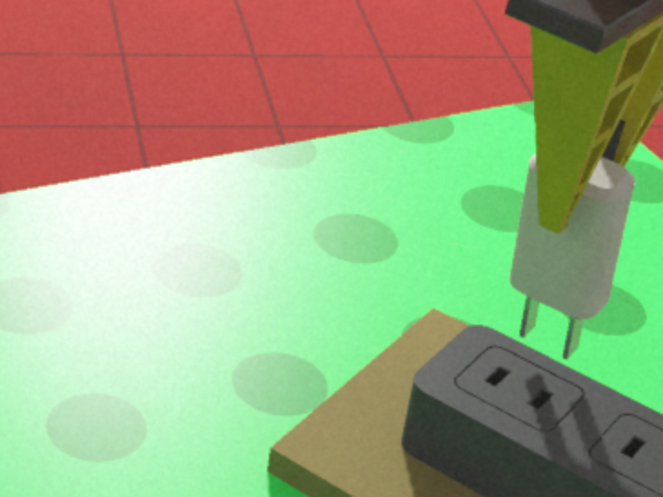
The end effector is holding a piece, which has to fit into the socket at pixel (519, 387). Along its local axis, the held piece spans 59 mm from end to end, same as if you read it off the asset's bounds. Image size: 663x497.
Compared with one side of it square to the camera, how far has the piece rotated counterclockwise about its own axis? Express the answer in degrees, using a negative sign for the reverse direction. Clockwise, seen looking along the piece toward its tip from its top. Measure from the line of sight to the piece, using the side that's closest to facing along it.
-21
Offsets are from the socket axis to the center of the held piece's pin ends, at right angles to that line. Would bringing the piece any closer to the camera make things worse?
No
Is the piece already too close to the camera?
No
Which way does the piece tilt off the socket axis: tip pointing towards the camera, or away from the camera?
Away
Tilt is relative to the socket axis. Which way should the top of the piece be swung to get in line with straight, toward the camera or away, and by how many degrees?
Away from the camera, 5°
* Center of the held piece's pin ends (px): (548, 342)
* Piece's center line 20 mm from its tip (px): (559, 285)
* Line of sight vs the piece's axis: 48°
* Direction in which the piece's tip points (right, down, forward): [-0.02, 0.81, 0.58]
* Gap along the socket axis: 5.9 mm
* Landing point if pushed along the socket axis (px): (543, 360)
